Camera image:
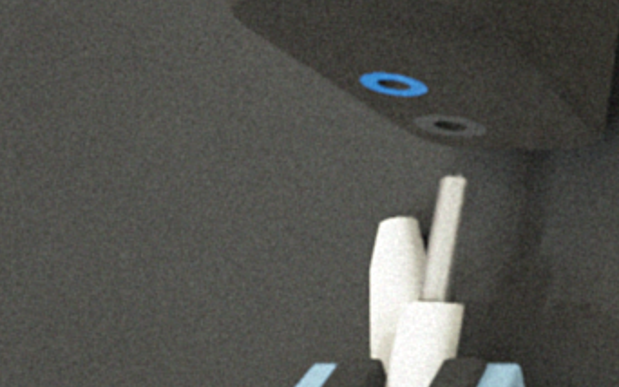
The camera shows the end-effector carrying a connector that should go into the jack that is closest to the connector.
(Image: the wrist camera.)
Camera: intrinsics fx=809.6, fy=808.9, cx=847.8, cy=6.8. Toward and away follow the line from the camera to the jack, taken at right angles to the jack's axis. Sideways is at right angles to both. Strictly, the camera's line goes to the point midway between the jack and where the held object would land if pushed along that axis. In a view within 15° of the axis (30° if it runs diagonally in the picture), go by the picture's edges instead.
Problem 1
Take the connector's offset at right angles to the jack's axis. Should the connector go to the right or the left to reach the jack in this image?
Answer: The left
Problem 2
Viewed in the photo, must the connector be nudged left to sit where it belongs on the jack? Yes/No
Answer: Yes
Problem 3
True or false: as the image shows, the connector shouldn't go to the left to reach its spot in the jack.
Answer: False
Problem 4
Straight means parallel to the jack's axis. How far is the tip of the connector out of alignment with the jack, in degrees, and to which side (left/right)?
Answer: 2 degrees, left
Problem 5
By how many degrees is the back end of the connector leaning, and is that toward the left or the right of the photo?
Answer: 2°, toward the right.
